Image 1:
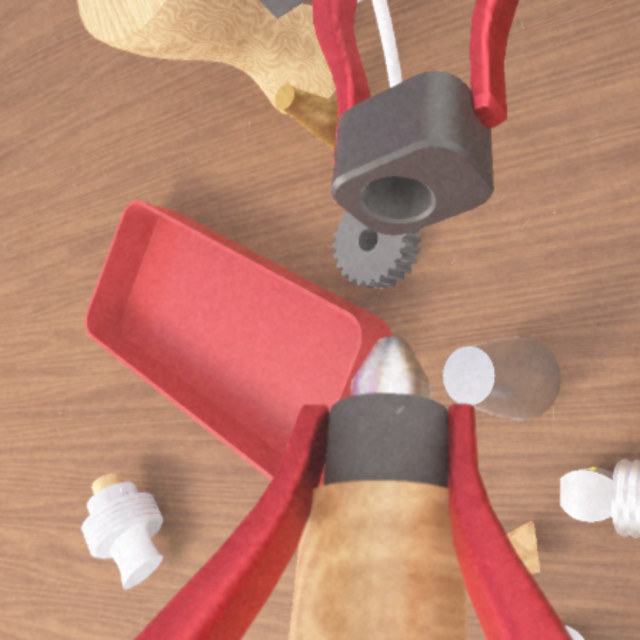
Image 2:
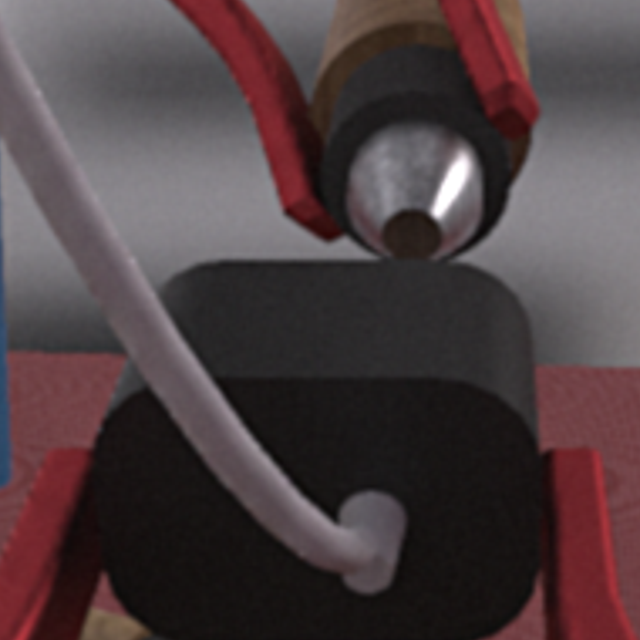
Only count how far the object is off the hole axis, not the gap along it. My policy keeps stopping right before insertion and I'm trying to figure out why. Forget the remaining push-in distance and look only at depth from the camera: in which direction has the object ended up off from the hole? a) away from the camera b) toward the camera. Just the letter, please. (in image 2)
a

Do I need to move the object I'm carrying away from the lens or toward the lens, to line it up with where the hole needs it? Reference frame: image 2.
I need to move it toward the lens.

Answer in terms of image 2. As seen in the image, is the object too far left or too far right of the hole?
Too far right

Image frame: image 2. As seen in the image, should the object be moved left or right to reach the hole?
Left
